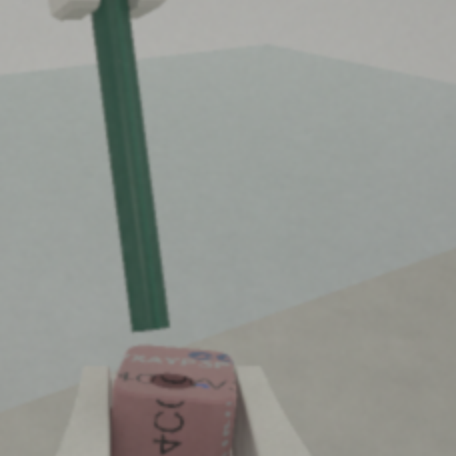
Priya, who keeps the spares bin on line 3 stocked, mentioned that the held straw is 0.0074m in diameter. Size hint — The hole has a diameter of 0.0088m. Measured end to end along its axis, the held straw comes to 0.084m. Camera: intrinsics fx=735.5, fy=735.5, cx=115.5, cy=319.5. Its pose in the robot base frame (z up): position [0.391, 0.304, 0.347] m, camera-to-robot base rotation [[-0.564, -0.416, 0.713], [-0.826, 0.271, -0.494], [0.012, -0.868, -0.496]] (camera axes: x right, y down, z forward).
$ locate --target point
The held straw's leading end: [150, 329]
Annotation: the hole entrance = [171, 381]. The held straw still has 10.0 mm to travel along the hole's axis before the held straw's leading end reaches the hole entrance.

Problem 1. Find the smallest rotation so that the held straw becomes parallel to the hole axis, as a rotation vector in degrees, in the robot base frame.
[1, -17, -3]
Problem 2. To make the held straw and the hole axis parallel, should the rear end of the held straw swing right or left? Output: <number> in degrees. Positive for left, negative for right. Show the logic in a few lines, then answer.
Tip at [150, 329]
50 mm back along its center line: [116, 63]
If it were straight, that would be at [169, 47]
The difference has a component of 54.7 px left
At about 5.6 px/mm, that's 54.7 / 5.6 = 9.8 mm
Its rear end leans asin(9.8 / 50) = 11° that way, so its tip points right
Answer: -11
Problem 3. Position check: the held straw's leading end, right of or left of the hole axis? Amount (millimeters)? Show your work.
Tip at [150, 329], hole at [171, 381]
Gap along the axis ≈ 10.0 mm
Pushed straight in, it lands at [147, 380]
Its miss has a component of 24.1 px left
Scale that way ≈ 5.23 px/mm
Offset = 24.1 / 5.23 = 4.6 mm
Answer: left, 4.6 mm
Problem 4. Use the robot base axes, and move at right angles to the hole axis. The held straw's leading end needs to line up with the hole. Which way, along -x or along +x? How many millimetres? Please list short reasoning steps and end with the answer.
Move right ≈ 4.6 mm, along [-0.64, -0.77, -0.02]
Move farther from the camera ≈ 0.5 mm, along [0.75, -0.61, -0.26]
x: 4.6 × -0.64 + 0.5 × 0.75 = -2.6 mm
Answer: -x, 2.6 mm
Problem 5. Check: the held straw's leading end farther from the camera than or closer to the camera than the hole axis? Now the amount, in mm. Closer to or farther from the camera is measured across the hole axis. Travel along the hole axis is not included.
closer, 0.5 mm
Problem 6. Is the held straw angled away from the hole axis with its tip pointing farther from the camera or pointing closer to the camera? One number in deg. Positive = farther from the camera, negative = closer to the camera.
-13
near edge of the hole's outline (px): [171, 388]
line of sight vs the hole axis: 71 degrees
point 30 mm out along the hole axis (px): [183, 224]
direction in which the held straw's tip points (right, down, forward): [0.13, 0.99, 0.03]
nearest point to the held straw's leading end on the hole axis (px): [175, 330]
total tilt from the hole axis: 17 degrees
